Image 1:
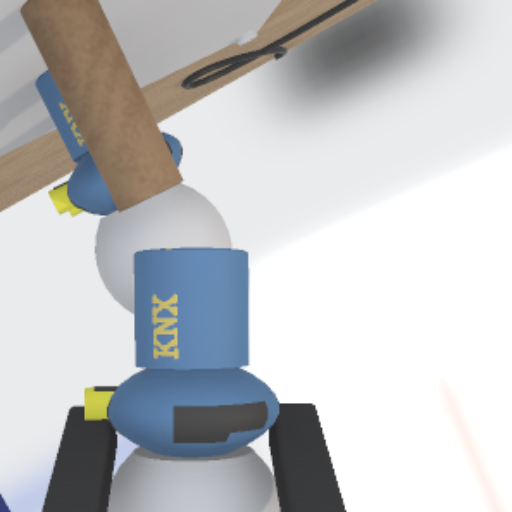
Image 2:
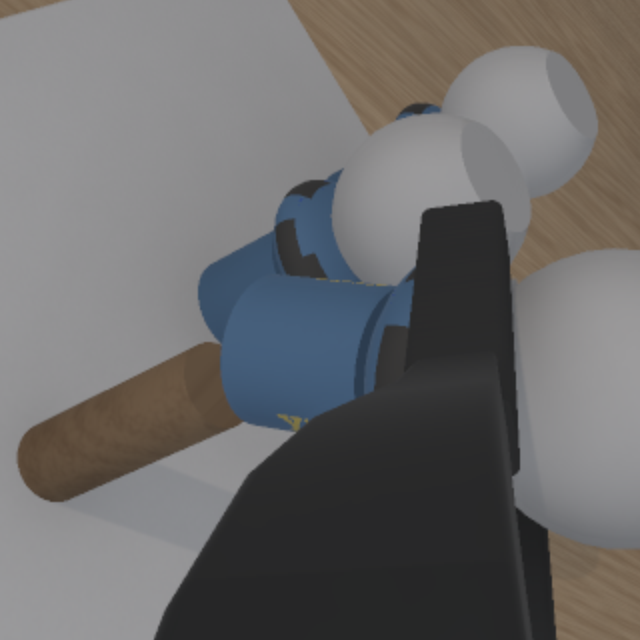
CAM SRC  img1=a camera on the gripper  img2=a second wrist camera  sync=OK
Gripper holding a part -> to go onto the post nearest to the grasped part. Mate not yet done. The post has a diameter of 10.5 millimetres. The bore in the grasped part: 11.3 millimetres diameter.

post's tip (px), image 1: [151, 196]
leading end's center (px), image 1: [191, 252]
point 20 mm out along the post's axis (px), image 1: [210, 318]
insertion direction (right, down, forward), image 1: [-0.43, -0.88, -0.19]
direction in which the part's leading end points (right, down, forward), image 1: [-0.01, -1.00, -0.04]
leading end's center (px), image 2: [267, 349]
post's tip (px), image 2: [219, 384]
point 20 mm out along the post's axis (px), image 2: [349, 323]
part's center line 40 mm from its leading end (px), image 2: [610, 394]
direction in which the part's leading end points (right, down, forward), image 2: [-0.91, -0.07, 0.41]
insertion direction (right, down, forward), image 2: [-0.81, 0.39, 0.43]
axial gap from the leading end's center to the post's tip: 9.7 mm
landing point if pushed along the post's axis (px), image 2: [206, 378]
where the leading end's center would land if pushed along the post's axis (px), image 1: [161, 191]

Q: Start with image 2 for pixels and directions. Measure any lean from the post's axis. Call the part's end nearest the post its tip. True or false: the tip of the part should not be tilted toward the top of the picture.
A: True

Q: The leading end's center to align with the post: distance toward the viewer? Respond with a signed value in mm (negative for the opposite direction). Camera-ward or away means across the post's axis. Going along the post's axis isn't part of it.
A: -1.5

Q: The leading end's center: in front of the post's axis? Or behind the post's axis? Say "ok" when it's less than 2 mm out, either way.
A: ok

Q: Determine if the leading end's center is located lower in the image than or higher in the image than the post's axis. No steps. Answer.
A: higher

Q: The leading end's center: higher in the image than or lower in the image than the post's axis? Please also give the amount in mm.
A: higher, 1.3 mm

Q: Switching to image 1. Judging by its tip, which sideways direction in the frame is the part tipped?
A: Right

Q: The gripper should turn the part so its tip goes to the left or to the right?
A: So the tip goes to the left.
